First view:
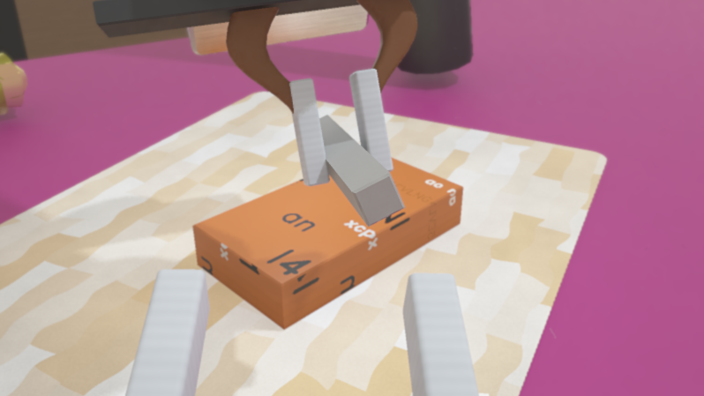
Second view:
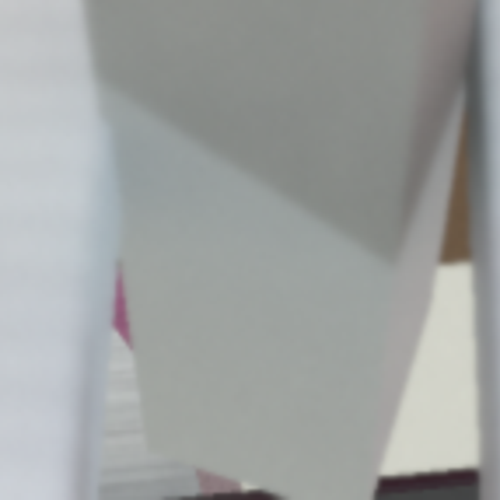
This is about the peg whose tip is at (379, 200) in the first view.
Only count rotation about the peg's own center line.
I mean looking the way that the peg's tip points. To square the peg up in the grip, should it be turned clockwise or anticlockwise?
anticlockwise
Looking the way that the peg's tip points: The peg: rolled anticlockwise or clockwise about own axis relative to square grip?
clockwise
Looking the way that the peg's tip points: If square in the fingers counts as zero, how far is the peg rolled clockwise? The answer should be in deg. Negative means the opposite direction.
17.4
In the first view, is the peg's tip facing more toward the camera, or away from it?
toward
